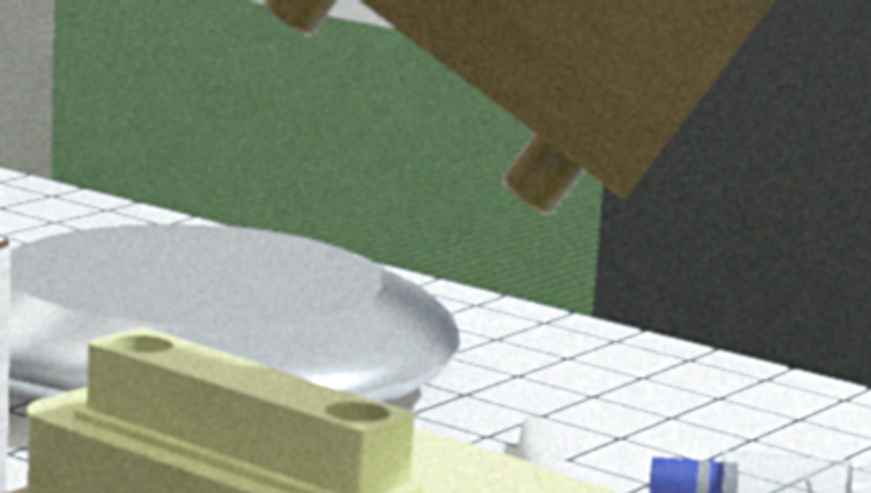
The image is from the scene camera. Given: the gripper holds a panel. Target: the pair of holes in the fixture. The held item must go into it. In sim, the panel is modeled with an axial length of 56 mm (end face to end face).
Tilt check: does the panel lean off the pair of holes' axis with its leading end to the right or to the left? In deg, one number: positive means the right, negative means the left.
-32.4

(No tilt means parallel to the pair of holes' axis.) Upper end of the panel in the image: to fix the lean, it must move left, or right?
left

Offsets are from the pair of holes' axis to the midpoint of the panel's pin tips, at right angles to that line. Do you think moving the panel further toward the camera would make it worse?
No

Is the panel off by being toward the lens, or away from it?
Away from the lens, 4.8 mm.

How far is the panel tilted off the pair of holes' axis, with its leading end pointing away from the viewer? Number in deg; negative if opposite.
-1.3

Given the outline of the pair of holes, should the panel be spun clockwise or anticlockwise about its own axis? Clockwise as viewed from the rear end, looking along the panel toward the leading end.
clockwise

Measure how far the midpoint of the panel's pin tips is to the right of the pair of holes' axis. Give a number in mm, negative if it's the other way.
20.9
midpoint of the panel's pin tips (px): (405, 108)
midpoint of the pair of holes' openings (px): (246, 376)
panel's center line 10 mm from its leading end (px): (447, 52)
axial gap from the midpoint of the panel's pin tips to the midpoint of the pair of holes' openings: 39.7 mm
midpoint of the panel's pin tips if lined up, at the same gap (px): (258, 108)
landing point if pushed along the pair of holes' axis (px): (389, 374)
